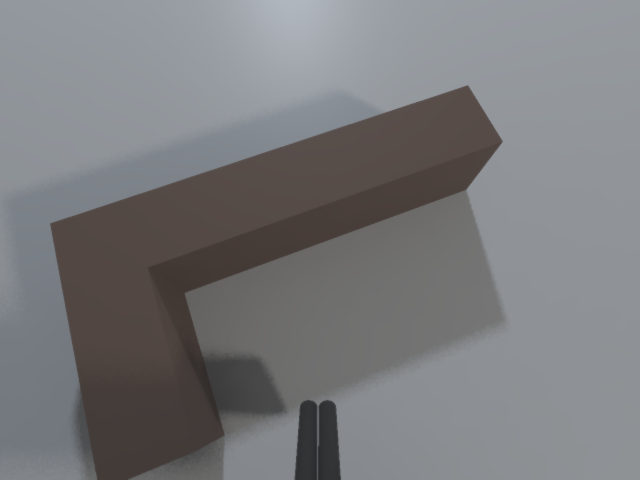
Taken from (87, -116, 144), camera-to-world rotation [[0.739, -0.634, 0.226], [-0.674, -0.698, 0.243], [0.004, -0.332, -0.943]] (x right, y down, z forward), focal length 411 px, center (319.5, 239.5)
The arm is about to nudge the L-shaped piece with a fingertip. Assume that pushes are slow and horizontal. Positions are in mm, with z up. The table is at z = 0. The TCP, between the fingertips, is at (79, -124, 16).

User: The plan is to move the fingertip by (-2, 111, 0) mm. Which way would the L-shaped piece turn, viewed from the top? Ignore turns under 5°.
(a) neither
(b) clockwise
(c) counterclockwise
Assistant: b

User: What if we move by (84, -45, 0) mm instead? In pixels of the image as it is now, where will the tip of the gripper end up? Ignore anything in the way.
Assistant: (619, 342)

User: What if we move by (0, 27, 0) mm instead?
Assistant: (257, 350)

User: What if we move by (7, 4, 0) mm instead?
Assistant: (326, 396)

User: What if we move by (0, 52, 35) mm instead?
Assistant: (168, 258)
